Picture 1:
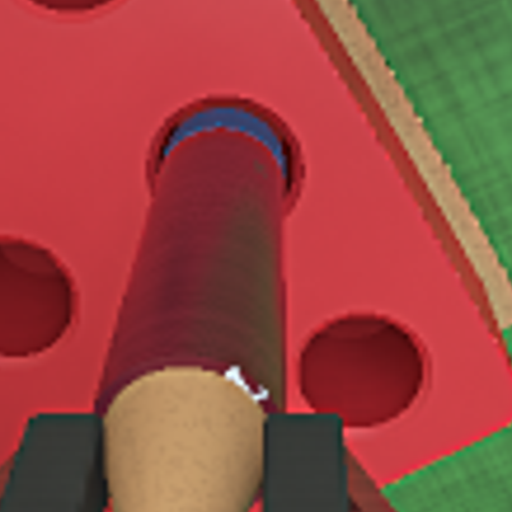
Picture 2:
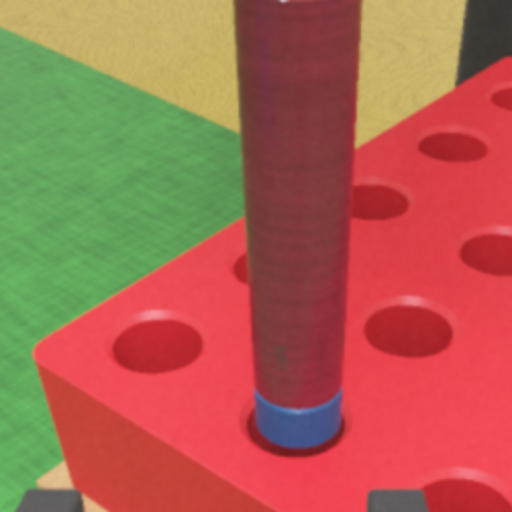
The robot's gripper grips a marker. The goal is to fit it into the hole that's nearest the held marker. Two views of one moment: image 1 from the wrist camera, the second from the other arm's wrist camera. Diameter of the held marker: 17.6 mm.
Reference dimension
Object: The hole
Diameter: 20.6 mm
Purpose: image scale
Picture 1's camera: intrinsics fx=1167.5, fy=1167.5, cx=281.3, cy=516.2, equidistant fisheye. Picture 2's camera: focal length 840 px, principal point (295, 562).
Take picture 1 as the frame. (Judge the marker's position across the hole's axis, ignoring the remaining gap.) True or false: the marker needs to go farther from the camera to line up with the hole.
True

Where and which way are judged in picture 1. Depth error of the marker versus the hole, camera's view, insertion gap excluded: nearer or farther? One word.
nearer

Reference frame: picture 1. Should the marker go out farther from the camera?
Yes
